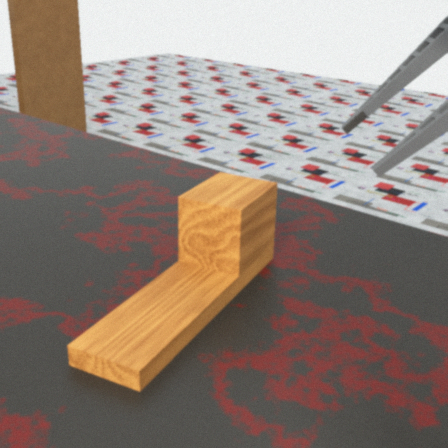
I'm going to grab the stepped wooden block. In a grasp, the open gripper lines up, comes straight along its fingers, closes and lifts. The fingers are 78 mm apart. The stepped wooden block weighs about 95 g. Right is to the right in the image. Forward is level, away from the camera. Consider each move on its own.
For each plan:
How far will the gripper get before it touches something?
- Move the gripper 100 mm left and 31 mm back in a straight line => All the way
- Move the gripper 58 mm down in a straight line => All the way
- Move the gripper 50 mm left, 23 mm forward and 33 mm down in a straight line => All the way
